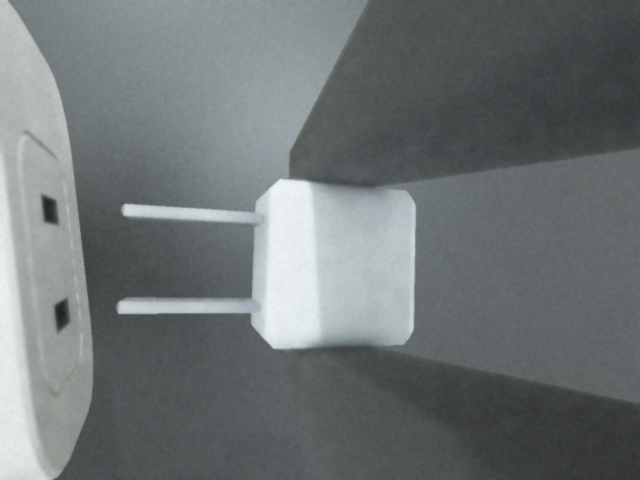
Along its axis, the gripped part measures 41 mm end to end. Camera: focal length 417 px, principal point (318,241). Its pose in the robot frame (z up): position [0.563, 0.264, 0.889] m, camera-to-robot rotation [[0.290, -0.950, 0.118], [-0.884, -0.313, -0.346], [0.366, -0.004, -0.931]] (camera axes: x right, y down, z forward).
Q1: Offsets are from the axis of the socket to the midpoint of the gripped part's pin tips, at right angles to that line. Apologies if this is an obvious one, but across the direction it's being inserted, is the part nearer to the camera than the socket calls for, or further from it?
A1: further
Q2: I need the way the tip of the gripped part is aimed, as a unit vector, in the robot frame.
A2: [-0.27, 0.96, -0.08]
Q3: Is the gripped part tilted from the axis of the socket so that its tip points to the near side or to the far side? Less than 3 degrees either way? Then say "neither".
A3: far side
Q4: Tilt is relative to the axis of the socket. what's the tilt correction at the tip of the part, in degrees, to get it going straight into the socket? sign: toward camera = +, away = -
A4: +4.6°
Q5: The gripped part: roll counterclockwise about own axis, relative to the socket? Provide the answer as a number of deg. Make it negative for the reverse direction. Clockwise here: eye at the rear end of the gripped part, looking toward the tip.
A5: -2.4
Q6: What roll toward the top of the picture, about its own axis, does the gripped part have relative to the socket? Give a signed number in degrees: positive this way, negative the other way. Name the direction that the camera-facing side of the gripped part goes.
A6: 2.4
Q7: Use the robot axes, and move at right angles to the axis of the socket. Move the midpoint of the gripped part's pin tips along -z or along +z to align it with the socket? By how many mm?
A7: +z, 4 mm
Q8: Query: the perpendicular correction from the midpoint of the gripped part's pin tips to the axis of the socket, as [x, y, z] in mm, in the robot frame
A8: [0.4, 0.2, 4.0]
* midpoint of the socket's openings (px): (56,262)
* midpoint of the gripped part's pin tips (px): (122,258)
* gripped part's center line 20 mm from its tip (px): (267,262)
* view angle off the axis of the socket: 79.2 degrees
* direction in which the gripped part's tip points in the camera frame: [-0.96, -0.05, -0.29]
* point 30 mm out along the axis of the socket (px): (290,238)
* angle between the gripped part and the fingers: 74.5 degrees
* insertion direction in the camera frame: [-0.93, 0.10, -0.36]
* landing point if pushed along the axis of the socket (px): (63,264)
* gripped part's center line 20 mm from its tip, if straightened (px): (264,243)
